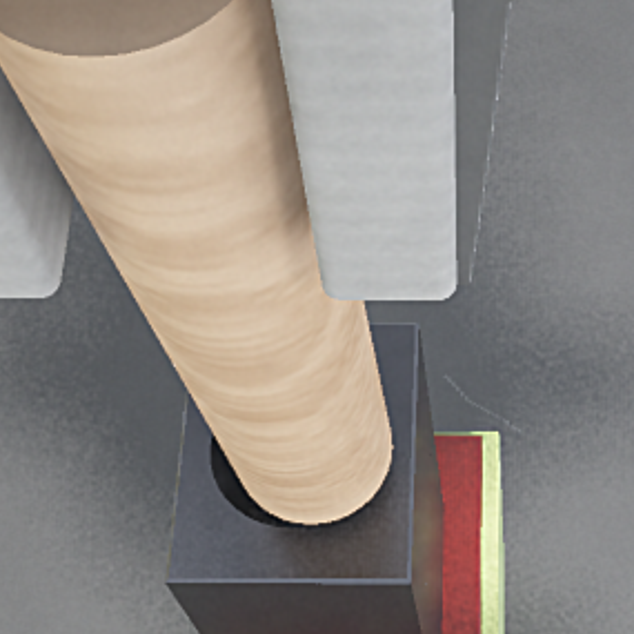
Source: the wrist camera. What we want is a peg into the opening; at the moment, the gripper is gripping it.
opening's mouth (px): (296, 446)
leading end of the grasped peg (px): (313, 447)
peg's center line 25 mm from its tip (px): (282, 365)
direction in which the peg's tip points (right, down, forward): [0.04, 0.31, 0.95]
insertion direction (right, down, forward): [0.06, 0.43, 0.90]
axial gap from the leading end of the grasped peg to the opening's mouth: 3.9 mm
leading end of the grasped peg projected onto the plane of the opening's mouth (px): (318, 462)
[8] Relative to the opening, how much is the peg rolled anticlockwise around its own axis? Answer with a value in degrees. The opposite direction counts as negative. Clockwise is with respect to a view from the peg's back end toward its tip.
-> 0
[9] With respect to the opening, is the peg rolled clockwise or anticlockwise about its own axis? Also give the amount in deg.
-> 0°
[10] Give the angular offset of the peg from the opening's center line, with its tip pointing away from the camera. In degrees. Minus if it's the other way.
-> +7
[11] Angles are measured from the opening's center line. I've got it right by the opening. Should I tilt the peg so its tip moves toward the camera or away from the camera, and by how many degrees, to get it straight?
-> Tip toward the camera, 7°
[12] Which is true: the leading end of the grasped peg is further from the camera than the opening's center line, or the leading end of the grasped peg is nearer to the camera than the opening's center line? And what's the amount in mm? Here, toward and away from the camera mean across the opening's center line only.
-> 2.7 mm nearer
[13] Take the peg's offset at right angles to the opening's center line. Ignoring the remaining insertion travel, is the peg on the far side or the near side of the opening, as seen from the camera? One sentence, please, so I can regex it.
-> It is on the near side.
